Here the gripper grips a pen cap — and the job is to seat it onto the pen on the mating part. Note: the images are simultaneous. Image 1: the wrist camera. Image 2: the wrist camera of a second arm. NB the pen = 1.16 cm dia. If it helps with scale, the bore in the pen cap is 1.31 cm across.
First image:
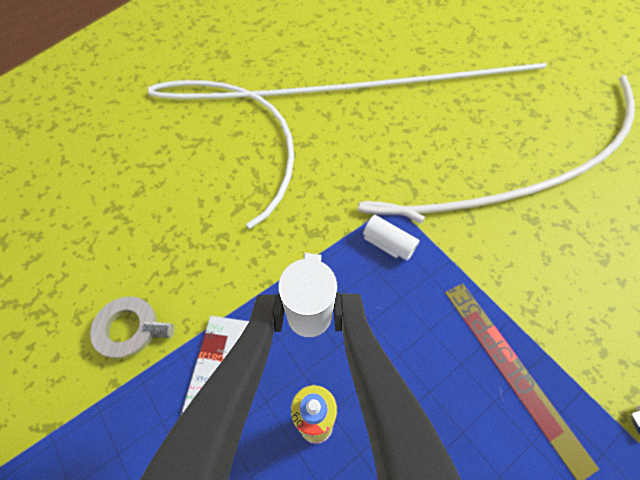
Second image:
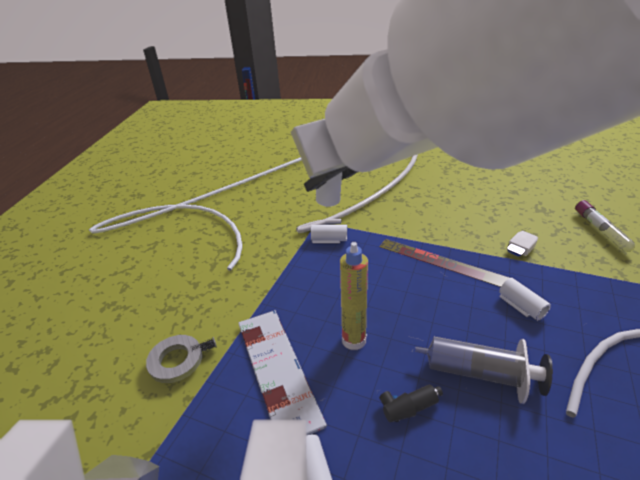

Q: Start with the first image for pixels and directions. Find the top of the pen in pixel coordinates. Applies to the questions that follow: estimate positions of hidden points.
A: (313,405)

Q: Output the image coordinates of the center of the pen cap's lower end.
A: (309,314)

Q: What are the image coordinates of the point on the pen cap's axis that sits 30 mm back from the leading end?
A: (308,293)

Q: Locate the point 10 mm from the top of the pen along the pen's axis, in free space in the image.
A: (312,402)

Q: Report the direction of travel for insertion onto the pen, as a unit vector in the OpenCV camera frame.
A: [0.00, 0.49, 0.87]

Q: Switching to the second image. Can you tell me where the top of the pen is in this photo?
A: (353,243)

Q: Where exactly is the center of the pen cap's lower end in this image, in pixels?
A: (328,199)

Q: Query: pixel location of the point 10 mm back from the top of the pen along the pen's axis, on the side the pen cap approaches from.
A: (353,231)

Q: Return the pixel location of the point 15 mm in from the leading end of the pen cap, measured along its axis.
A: (328,181)

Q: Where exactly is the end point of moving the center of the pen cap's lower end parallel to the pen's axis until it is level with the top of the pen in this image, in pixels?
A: (329,223)

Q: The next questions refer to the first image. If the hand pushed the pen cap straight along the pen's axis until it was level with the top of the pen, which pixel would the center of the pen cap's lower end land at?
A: (310,330)

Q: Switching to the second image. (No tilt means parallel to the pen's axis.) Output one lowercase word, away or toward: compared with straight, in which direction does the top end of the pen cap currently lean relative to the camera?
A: toward

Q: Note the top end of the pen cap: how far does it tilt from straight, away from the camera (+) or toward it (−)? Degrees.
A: -4°

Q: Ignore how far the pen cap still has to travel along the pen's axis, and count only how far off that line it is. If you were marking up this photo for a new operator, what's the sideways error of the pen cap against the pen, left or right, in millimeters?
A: Left, 17.1 mm

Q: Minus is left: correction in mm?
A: 17.1 mm

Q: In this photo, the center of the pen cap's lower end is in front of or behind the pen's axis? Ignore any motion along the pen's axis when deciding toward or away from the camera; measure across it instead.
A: behind

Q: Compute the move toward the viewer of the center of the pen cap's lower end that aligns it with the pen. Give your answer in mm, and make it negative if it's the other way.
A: +24.5

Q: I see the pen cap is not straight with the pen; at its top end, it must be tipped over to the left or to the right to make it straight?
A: It must be tipped to the left.

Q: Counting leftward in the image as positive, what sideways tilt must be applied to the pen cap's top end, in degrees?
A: 4°
